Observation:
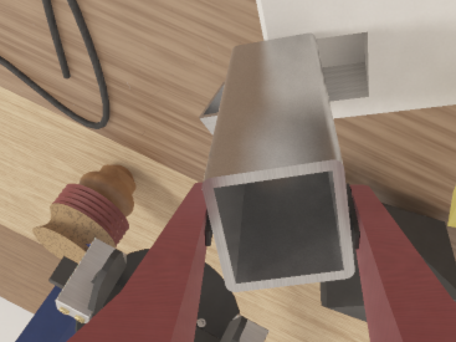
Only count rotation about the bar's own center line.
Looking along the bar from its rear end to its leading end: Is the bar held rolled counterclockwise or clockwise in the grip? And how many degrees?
Counterclockwise, 10 degrees
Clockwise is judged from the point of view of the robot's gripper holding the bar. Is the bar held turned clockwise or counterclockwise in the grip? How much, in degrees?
Counterclockwise, 10 degrees
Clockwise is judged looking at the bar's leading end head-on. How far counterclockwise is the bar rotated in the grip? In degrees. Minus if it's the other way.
-10
